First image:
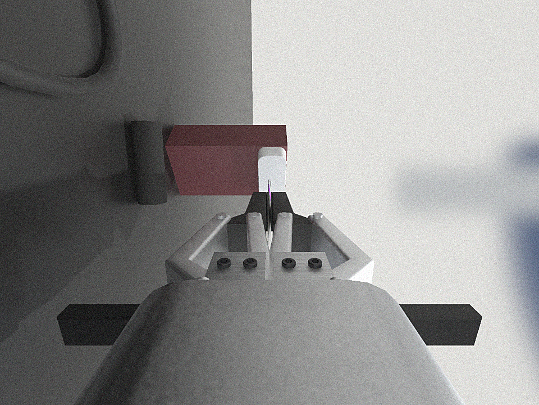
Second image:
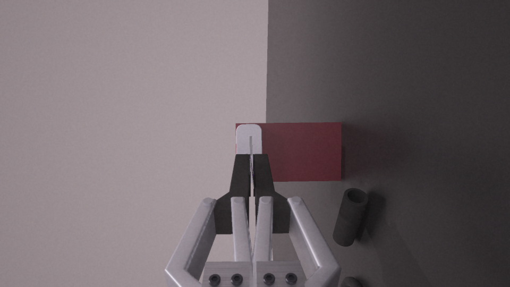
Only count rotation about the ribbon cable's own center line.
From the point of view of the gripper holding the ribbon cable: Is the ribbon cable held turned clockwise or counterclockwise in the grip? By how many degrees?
Counterclockwise, 6.3°
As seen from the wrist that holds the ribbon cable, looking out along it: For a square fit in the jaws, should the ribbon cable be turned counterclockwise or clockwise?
Clockwise
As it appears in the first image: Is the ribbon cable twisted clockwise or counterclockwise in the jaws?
Counterclockwise
